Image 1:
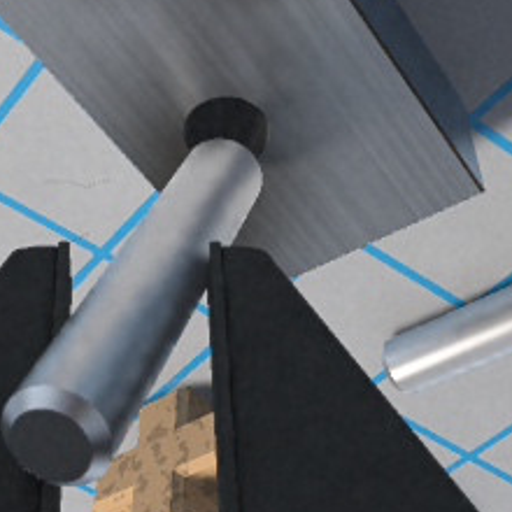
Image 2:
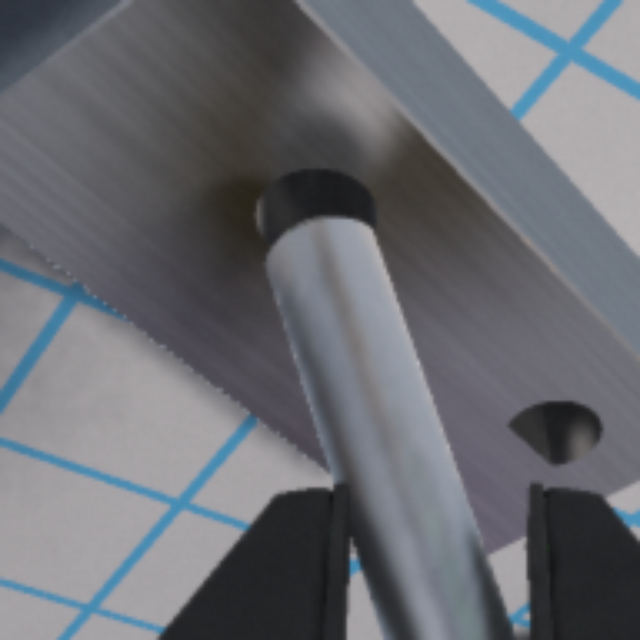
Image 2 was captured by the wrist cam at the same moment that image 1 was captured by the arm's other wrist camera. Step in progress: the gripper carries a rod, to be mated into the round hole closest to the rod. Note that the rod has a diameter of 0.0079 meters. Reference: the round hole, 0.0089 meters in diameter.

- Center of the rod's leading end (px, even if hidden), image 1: (225, 172)
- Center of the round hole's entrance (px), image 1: (226, 132)
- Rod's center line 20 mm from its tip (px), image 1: (169, 260)
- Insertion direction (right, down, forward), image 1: [0.07, -0.66, 0.75]
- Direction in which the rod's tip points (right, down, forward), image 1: [0.30, -0.41, 0.86]
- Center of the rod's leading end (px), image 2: (316, 241)
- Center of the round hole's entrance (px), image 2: (317, 216)
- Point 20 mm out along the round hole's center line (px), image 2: (322, 419)
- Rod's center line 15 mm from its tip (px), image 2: (377, 422)
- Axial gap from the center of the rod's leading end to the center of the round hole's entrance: 5 mm
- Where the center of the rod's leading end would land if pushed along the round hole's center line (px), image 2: (315, 199)
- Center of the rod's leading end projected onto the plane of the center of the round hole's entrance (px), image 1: (225, 145)
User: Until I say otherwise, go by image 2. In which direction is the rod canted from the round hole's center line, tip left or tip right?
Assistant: Left
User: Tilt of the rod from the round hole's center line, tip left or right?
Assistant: Left
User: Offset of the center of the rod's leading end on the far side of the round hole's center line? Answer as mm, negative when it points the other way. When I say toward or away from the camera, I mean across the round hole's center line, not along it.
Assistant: -2
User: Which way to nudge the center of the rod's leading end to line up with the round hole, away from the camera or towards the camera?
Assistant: Away
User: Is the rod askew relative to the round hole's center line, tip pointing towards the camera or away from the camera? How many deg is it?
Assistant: 15 deg towards
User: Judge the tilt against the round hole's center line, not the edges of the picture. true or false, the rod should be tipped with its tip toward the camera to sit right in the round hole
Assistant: false
